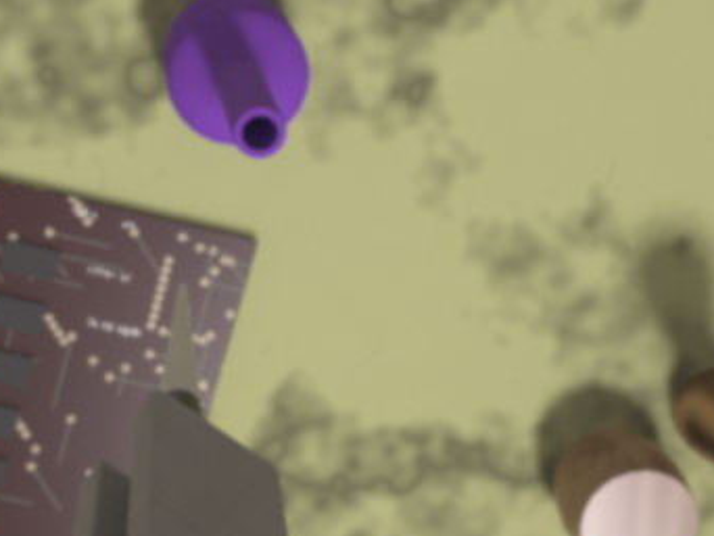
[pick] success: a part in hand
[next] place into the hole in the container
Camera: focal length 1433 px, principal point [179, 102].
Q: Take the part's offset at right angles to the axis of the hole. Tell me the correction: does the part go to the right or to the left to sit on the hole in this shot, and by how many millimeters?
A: To the right, 18.4 millimeters

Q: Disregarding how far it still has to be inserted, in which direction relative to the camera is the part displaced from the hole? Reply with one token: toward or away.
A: away

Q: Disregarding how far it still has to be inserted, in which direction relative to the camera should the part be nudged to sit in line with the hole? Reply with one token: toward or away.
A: toward

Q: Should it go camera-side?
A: Yes.

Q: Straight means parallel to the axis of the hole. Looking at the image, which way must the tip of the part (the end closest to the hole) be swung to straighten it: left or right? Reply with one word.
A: left
